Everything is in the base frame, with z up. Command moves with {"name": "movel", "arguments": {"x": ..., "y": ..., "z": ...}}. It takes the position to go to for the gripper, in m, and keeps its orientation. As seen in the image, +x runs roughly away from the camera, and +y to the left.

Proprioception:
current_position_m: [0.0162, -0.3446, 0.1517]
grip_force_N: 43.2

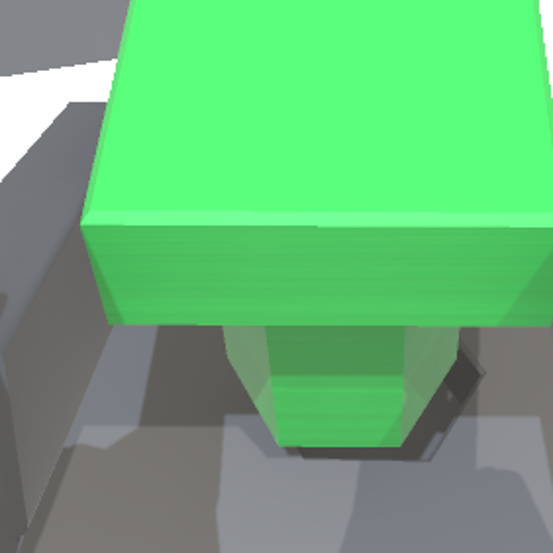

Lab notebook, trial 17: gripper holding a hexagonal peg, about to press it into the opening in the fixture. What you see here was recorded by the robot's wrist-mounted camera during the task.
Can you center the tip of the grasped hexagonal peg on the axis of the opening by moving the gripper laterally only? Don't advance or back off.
{"name": "movel", "arguments": {"x": 0.0205, "y": -0.3487, "z": 0.1517}}
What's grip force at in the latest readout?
43.2 N
